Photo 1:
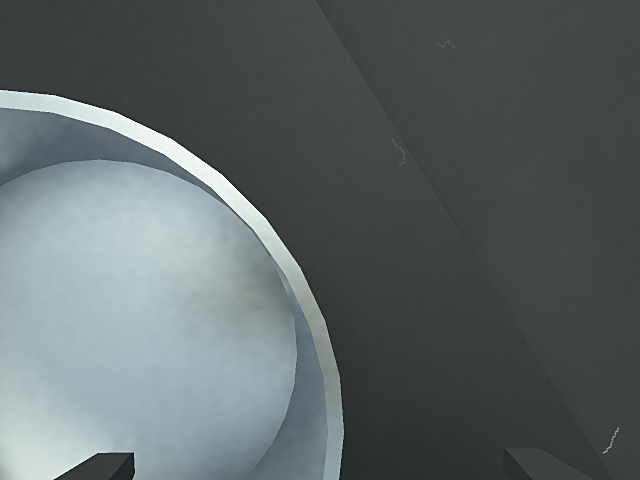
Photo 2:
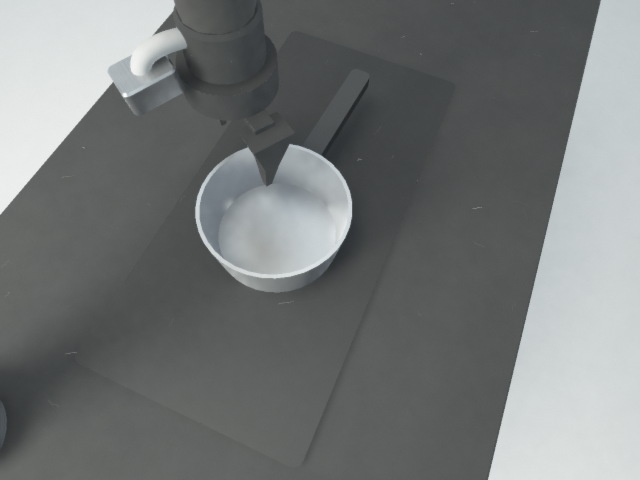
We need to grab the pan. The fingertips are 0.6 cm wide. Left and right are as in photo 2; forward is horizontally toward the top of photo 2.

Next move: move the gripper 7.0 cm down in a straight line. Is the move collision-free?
No.
